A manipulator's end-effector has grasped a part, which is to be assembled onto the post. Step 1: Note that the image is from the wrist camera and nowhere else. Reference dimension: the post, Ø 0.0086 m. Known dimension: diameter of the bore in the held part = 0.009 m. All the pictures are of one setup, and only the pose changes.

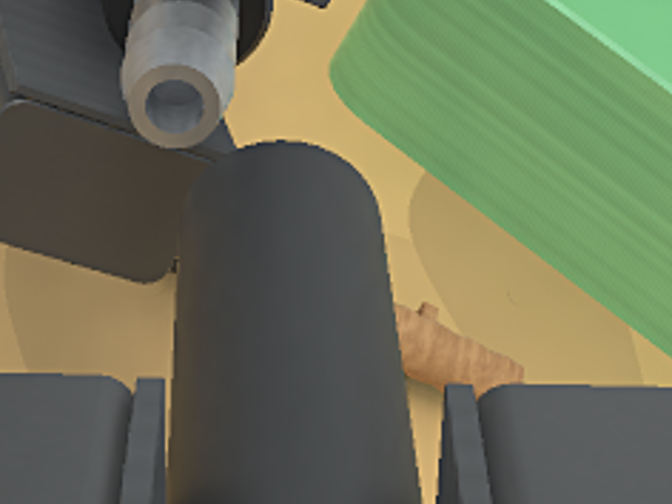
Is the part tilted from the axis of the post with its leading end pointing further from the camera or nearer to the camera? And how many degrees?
1 deg nearer
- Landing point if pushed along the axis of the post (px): x=280, y=199

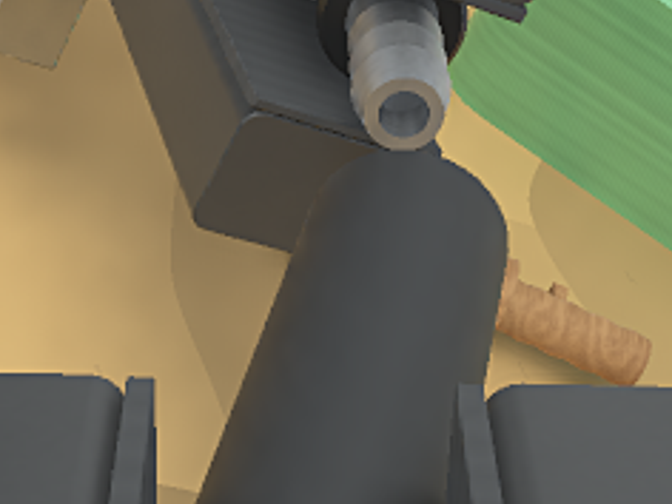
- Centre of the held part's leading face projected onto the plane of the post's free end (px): x=391, y=98

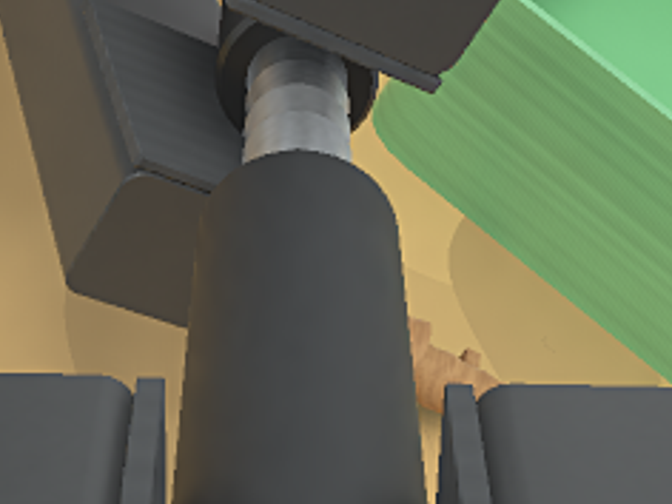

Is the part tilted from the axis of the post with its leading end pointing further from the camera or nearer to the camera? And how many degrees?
0 deg
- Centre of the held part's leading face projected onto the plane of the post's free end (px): x=297, y=188
